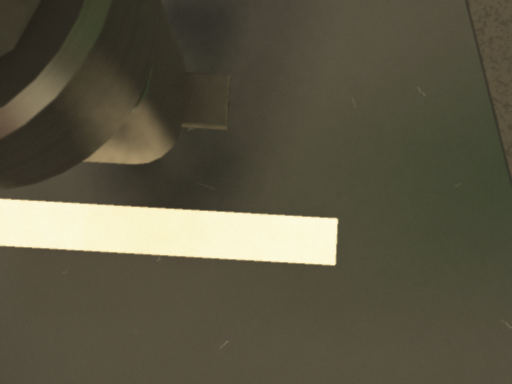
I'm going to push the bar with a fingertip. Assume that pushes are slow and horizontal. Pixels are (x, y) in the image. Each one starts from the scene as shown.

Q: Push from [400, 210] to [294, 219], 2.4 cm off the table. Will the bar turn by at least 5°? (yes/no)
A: no

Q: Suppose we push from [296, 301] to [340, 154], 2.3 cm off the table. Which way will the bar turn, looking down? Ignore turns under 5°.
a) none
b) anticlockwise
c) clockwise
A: b
